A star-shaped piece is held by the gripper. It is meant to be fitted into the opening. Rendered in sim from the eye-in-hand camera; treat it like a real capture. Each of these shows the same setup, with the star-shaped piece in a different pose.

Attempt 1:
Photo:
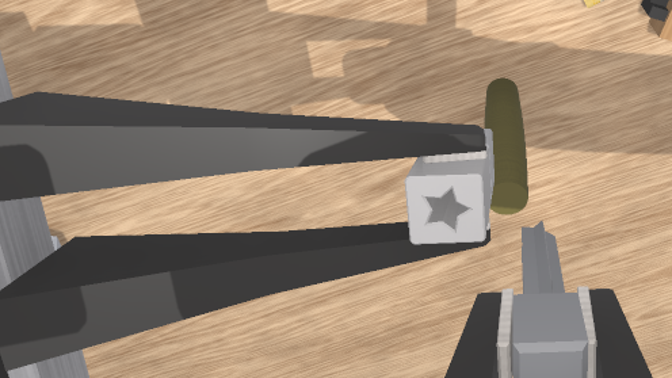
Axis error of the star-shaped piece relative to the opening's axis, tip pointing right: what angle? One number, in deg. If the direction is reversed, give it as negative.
-1.2

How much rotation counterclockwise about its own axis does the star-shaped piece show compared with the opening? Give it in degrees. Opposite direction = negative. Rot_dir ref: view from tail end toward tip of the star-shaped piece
-1.7

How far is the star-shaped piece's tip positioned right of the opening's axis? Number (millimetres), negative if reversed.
22

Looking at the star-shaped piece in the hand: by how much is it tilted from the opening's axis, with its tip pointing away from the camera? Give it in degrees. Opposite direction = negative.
2.7

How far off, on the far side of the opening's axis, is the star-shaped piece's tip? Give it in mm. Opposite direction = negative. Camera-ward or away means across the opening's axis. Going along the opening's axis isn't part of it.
3

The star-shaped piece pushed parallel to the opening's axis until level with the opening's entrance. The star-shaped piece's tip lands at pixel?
[536, 235]

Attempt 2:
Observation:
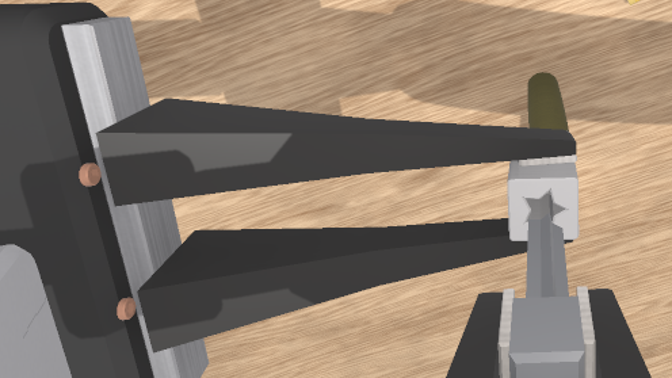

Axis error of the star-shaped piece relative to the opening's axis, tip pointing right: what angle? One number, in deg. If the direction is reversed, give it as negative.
0.0

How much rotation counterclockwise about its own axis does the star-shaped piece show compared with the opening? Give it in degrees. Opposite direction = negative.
0.0

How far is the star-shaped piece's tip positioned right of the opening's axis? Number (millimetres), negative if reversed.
0

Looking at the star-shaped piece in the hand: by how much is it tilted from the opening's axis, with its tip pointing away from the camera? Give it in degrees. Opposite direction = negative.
0.0

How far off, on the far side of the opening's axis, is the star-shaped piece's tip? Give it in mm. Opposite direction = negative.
0

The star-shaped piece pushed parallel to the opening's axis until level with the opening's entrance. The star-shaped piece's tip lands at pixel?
[543, 210]

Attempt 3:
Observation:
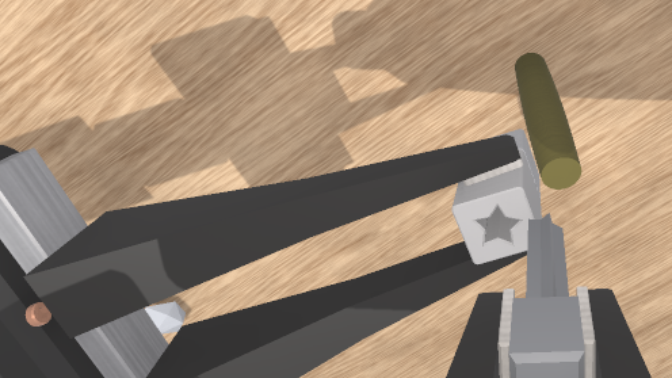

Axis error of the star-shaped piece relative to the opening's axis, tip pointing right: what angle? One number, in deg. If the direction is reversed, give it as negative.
1.1

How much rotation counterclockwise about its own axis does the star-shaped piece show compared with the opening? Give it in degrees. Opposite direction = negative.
-16.0

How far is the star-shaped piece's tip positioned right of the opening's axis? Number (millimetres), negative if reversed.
11

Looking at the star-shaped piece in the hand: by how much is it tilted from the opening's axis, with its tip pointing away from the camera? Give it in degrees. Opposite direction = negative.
3.1

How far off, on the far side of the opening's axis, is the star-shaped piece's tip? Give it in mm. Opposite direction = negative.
-1

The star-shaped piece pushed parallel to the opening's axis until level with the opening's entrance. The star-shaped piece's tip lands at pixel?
[543, 224]

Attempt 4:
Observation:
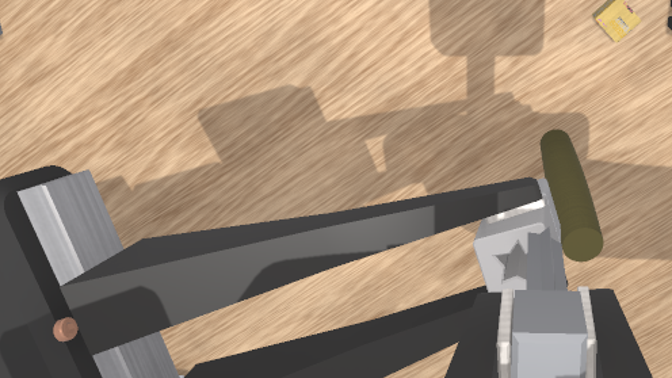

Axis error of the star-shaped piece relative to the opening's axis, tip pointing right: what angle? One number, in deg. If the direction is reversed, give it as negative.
-2.4

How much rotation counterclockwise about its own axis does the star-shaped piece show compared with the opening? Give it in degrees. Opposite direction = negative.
-18.3

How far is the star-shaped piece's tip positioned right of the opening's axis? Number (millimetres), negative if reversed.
5

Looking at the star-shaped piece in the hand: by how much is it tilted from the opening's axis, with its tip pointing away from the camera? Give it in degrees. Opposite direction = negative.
0.9

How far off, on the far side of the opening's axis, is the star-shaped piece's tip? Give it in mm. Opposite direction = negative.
-6

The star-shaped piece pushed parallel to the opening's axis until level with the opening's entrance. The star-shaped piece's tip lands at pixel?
[542, 242]

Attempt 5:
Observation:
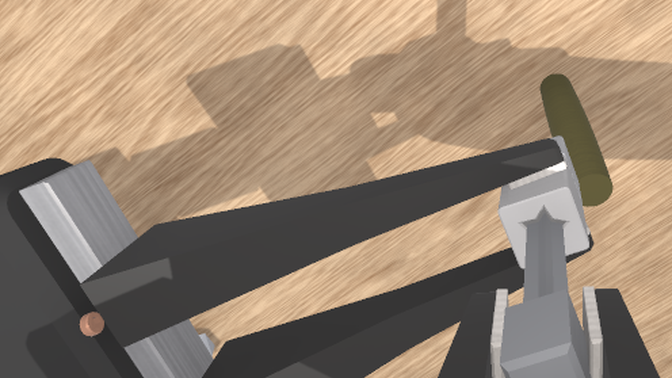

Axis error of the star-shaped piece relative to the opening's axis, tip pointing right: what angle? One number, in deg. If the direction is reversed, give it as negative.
0.2

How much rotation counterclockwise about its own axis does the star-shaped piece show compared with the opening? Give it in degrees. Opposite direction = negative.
0.0

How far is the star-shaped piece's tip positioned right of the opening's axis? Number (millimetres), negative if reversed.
0

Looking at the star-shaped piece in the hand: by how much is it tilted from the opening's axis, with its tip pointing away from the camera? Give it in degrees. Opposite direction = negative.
0.3

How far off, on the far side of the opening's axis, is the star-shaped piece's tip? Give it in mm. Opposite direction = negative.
0

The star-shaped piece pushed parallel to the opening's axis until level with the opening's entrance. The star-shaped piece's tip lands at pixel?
[544, 229]

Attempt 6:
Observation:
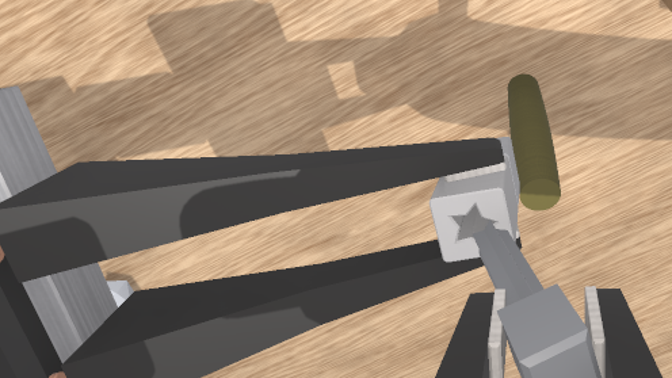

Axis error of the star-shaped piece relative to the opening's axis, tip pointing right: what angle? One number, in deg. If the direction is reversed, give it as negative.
-16.8

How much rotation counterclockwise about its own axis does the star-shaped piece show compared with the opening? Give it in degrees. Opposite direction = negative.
5.6

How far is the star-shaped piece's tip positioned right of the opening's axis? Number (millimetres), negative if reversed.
4

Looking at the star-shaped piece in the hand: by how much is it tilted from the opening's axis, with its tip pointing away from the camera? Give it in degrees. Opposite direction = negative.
6.4

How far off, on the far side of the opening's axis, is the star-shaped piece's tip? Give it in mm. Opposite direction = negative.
0

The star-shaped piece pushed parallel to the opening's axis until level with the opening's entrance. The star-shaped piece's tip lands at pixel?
[490, 231]

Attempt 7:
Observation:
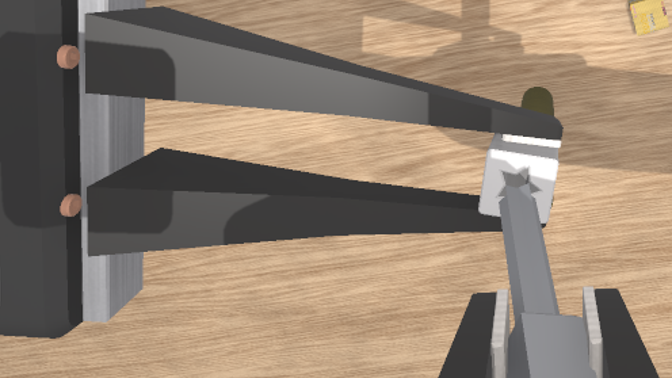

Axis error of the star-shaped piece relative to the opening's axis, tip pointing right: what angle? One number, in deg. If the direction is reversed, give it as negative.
-14.2

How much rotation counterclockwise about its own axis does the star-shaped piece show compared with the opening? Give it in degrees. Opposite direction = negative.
-8.6

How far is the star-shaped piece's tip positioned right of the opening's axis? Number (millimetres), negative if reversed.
0

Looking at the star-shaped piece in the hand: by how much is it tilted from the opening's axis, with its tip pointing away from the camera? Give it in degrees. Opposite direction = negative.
-21.1

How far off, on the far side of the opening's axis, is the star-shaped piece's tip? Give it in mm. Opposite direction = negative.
-2

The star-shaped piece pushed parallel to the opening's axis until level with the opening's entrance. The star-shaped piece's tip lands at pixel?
[520, 179]

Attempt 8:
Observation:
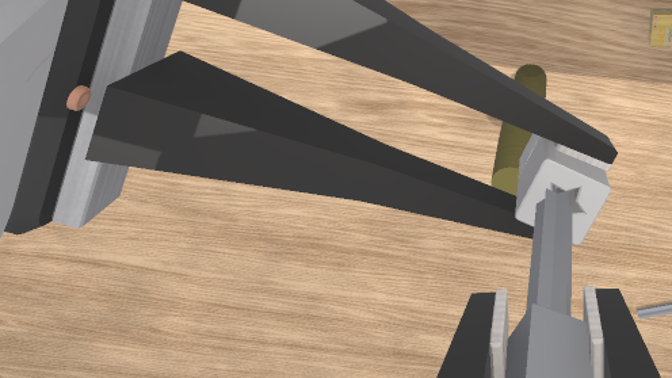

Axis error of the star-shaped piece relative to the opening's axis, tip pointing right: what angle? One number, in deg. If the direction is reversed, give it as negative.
4.9

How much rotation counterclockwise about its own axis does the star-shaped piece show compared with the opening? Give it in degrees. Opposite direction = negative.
1.2

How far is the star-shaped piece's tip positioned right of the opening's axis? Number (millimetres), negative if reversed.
-2

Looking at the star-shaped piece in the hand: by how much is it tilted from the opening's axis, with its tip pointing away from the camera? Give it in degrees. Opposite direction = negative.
-14.7

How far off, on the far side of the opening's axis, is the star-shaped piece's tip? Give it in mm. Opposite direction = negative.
-2

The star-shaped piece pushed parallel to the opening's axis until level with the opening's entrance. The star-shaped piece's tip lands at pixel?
[554, 195]
